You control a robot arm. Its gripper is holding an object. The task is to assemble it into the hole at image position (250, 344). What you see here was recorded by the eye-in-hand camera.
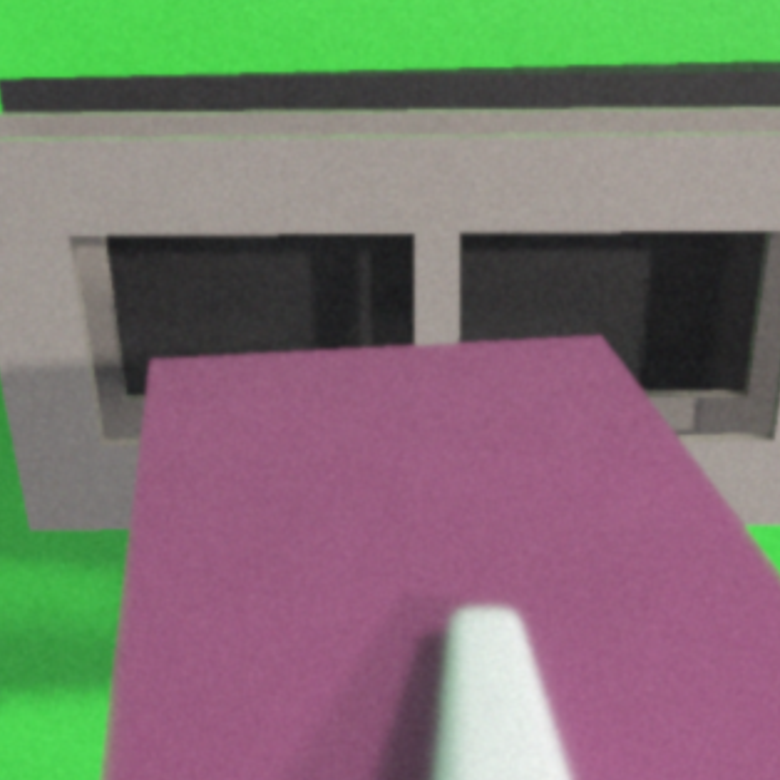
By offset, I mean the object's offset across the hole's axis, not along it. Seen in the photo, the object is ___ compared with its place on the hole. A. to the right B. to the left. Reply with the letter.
A
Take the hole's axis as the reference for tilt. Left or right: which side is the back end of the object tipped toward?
Right
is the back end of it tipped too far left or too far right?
right
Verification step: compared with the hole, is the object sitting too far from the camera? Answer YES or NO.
NO
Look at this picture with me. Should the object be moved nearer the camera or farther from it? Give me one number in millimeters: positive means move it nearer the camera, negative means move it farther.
-7.1 mm
